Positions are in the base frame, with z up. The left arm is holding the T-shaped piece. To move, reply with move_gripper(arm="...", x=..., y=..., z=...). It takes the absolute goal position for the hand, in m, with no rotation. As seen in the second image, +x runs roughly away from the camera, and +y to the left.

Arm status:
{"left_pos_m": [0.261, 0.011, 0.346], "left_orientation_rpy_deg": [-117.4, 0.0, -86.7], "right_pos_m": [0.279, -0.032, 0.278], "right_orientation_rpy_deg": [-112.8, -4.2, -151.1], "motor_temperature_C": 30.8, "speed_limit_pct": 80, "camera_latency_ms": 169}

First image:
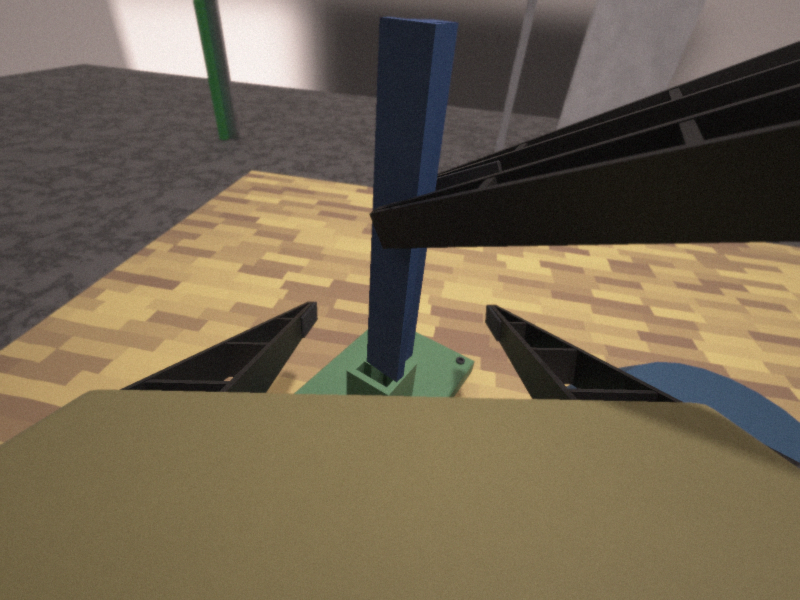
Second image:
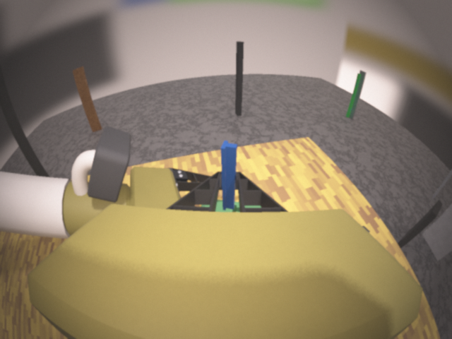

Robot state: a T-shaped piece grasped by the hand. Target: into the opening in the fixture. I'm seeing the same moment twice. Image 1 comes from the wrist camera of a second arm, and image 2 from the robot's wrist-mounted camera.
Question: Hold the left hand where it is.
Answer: move_gripper(arm="left", x=0.261, y=0.011, z=0.346)
